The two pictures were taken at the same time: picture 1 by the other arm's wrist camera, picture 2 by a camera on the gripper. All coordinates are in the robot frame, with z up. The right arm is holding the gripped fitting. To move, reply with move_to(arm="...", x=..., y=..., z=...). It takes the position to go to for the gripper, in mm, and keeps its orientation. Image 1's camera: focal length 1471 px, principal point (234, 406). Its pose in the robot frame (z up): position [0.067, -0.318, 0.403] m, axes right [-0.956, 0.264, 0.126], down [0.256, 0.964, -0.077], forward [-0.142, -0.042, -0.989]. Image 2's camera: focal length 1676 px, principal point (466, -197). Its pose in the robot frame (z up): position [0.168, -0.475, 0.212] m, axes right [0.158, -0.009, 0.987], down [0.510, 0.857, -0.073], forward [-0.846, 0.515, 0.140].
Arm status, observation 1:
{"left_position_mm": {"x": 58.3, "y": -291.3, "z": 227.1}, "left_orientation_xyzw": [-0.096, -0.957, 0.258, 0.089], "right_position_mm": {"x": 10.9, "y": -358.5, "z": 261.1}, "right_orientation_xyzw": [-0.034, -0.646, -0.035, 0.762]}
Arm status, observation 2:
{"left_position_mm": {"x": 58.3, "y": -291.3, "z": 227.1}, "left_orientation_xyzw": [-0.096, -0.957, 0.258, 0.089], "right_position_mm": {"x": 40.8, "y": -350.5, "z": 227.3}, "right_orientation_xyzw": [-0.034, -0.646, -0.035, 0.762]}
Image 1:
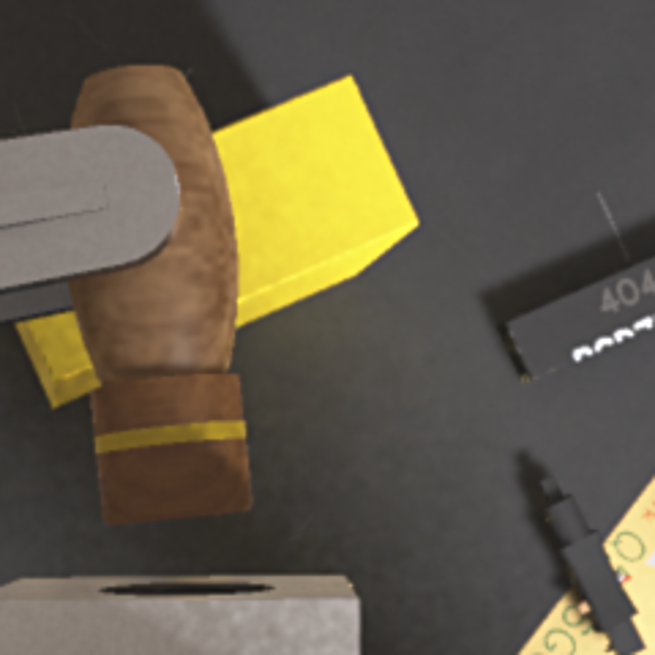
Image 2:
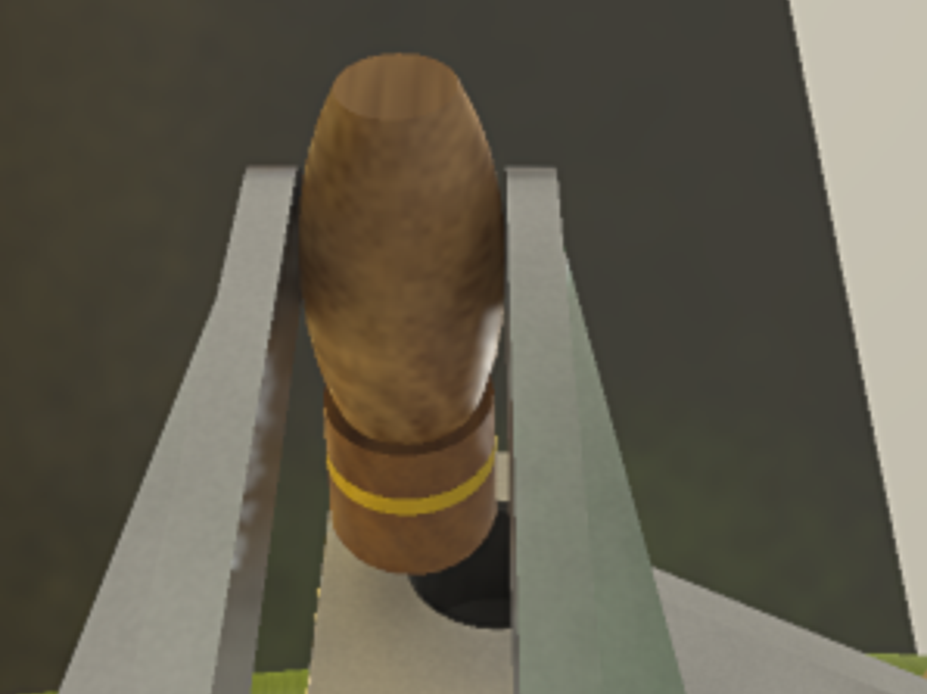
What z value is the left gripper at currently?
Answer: 227.1
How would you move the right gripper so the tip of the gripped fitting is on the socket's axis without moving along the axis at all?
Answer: move_to(arm="right", x=40.8, y=-350.2, z=236.5)
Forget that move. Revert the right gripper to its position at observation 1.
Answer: move_to(arm="right", x=10.9, y=-358.5, z=261.1)
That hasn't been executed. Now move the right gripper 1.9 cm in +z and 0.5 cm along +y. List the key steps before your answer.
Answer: Now at {"x": 40.8, "y": -350.5, "z": 227.3}
Move by {"x": 0.0, "y": 5.0, "z": 19.0}
x: 40.8 + 0.0 = 40.8
y: -350.5 + 5.0 = -345.5
z: 227.3 + 19.0 = 246.3
Answer: move_to(arm="right", x=40.8, y=-345.5, z=246.3)
